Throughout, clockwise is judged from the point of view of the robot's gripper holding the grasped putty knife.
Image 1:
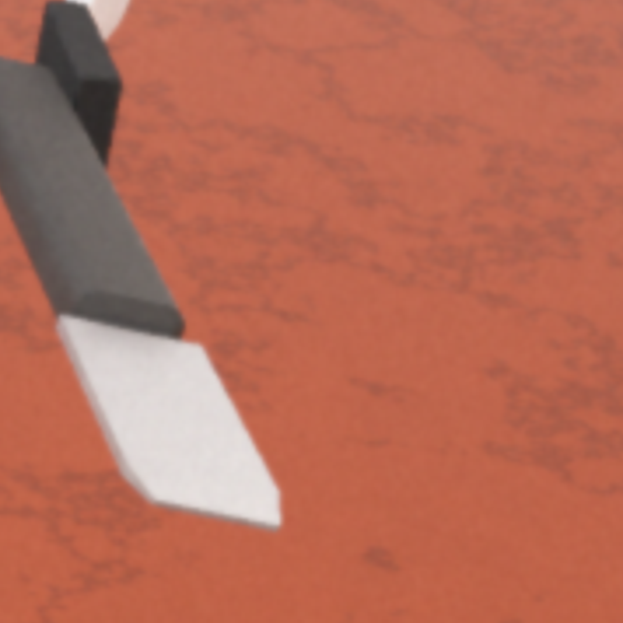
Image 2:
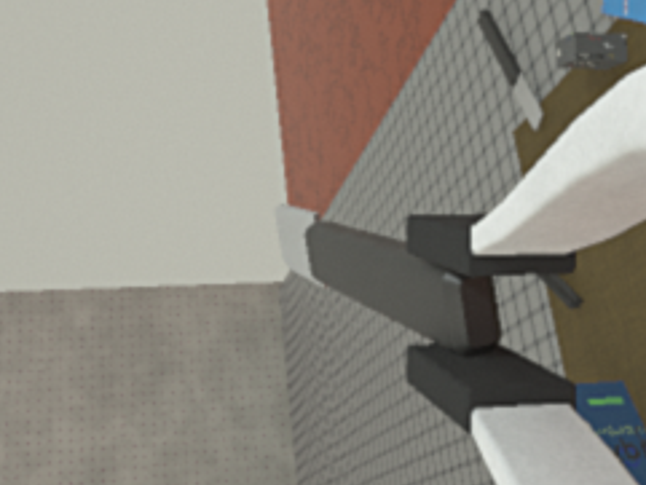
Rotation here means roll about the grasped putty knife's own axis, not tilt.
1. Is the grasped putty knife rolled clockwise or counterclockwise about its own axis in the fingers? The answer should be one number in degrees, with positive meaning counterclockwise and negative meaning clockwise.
9.7
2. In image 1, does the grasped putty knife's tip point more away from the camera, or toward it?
toward
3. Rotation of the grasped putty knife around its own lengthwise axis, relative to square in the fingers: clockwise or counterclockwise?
counterclockwise
